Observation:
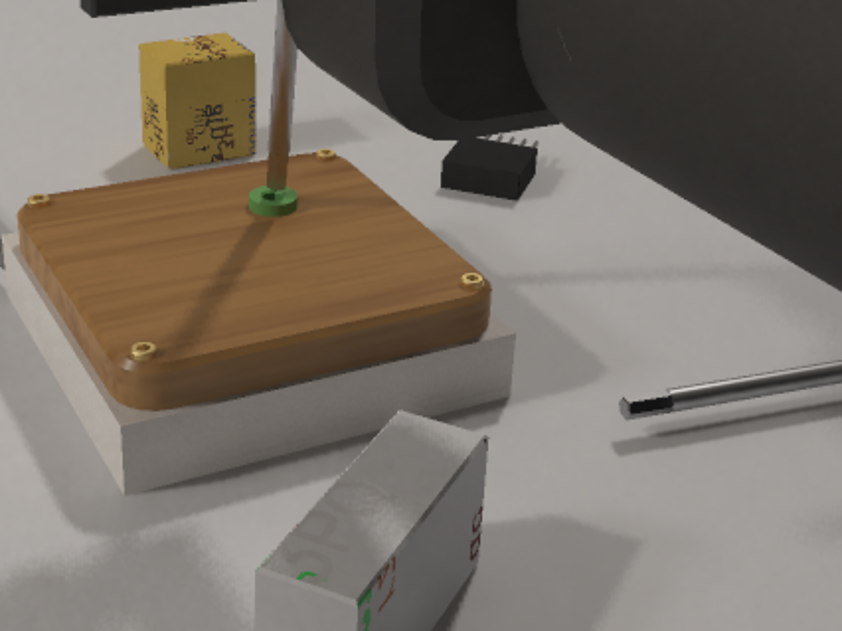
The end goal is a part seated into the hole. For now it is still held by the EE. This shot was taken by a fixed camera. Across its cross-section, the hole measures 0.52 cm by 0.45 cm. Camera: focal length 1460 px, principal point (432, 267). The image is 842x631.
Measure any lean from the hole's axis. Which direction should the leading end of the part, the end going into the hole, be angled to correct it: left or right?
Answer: right

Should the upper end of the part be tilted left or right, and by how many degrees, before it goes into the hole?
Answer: Left, 3 degrees

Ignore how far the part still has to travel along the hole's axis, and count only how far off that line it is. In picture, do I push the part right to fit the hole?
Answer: No

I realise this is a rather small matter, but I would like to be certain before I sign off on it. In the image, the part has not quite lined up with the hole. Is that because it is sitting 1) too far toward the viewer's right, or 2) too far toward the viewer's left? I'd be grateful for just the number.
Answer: 1

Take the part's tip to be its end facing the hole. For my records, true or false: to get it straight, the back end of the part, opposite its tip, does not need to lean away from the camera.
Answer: False
